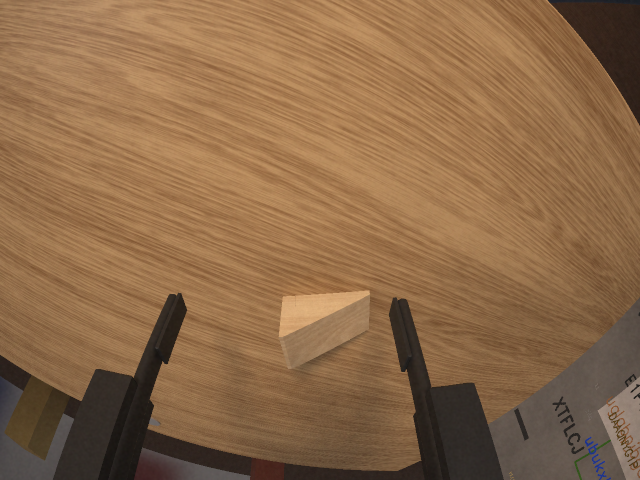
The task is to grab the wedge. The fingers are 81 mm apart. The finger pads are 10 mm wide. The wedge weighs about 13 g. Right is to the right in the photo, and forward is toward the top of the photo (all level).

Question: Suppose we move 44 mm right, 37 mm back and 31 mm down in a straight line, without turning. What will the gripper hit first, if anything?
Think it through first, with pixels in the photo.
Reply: Path of the gripper's tip: (284, 305) to (376, 309)
Height above the table: 38 mm to 7 mm
After 52 mm, a finger hits the wedge at (281, 315).
Answer: The wedge
